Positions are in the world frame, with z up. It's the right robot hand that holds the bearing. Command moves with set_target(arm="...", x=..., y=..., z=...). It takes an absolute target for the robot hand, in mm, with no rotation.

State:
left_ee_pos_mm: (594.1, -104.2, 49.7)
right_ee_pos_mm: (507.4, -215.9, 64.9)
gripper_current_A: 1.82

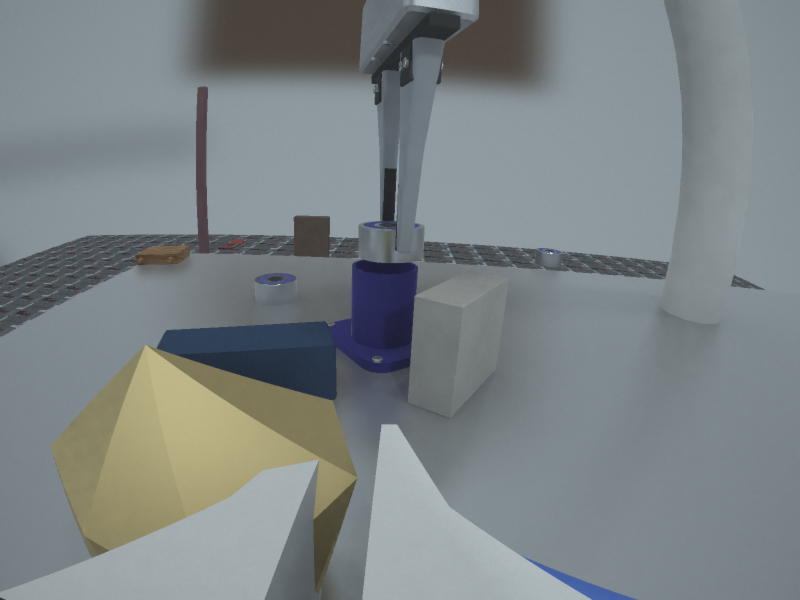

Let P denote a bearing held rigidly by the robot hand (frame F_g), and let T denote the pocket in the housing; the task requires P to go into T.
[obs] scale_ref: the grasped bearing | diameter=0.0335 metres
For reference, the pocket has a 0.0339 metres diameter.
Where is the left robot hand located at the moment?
(594.1, -104.2, 49.7)
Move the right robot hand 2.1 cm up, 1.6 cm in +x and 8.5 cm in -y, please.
set_target(arm="right", x=523.4, y=-300.9, z=85.9)
